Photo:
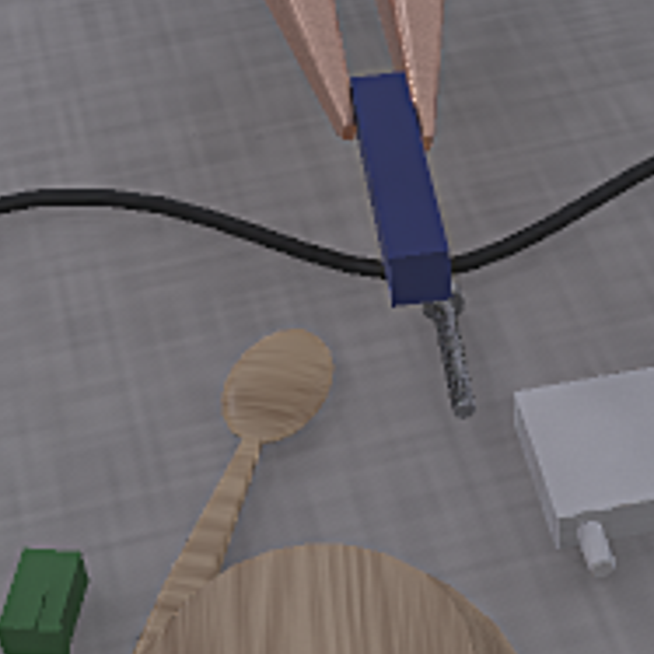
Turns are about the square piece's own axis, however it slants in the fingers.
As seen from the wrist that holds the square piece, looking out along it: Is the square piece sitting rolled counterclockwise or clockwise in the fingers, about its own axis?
clockwise
